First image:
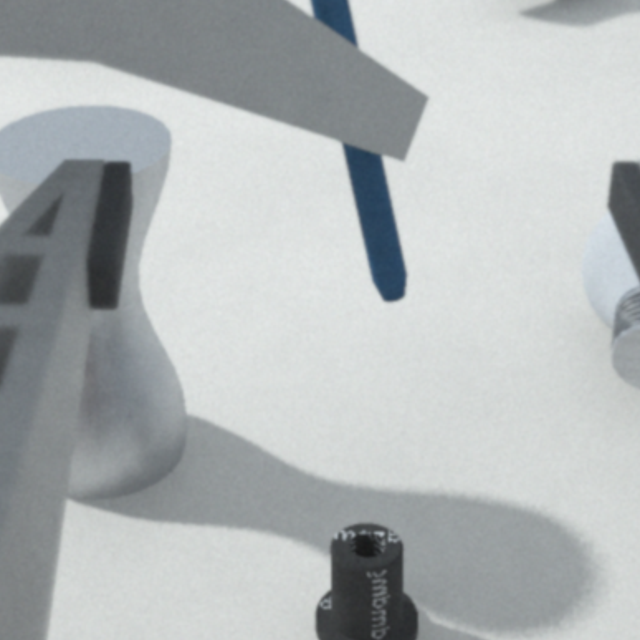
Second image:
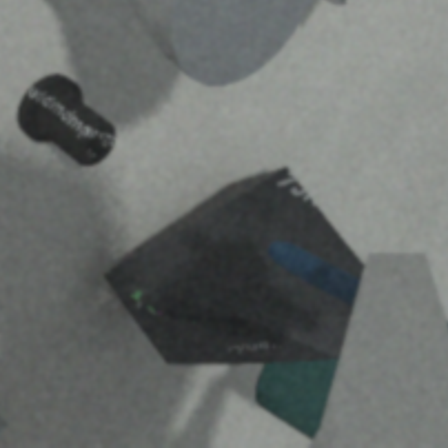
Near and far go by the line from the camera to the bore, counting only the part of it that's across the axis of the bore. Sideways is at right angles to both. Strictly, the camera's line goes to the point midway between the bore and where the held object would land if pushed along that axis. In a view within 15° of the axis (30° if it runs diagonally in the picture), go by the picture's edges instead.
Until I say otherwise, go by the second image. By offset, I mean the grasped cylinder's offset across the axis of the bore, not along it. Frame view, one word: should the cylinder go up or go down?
down

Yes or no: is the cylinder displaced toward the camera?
No

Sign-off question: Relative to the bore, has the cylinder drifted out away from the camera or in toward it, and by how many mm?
Out away from the camera, 2 mm

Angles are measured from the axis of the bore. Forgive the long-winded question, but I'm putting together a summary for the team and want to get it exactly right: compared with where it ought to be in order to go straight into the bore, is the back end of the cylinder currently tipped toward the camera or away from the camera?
Toward

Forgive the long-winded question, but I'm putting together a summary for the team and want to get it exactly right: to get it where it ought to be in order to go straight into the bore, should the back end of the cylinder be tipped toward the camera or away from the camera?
Away

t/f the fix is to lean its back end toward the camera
false
